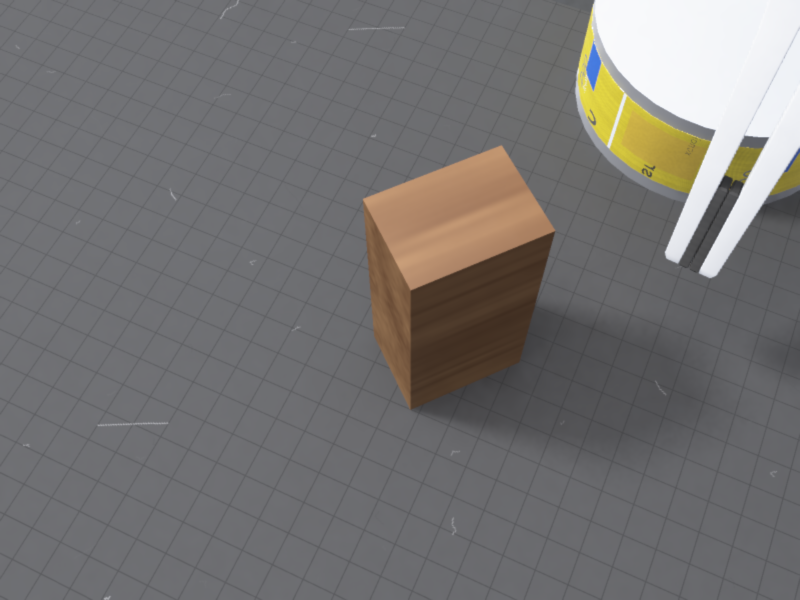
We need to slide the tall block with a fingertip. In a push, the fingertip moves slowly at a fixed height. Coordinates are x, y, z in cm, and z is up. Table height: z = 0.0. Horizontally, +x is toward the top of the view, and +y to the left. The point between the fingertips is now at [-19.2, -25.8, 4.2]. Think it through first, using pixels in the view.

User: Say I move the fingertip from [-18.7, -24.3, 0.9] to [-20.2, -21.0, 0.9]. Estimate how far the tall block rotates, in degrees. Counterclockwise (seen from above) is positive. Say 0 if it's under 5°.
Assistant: Center of mass: [451, 291]
Path: [599, 304] to [480, 355]
Looking along the push, its line passes 0.9 cm left of the center of mass.
Pushing on the left turns it clockwise.
Answer: -20
